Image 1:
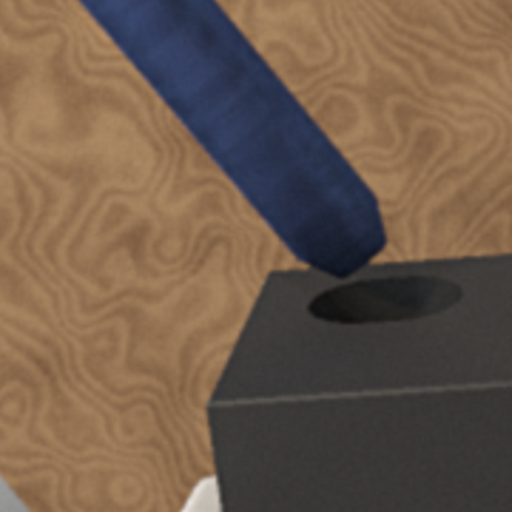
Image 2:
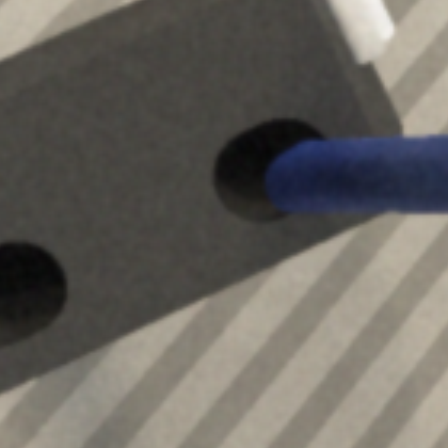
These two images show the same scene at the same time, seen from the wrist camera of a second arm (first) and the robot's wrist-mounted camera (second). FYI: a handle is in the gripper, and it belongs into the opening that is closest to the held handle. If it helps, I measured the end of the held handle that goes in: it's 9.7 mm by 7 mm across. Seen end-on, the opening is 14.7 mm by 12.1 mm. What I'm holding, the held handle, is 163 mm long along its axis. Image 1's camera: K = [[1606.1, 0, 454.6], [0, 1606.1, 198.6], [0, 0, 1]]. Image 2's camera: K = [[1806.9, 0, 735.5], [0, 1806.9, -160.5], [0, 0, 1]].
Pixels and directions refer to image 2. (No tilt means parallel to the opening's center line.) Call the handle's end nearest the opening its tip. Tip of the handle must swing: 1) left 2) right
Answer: 2

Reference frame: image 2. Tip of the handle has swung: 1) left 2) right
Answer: 1

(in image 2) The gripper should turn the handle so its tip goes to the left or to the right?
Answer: So the tip goes to the right.

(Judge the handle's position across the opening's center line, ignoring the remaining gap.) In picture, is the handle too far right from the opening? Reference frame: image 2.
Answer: Yes

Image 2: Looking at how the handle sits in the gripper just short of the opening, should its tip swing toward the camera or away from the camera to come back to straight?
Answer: Its tip should swing 20° toward the camera.

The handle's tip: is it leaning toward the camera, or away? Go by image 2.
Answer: away

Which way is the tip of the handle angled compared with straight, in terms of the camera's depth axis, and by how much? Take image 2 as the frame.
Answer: Away from the camera, 20°
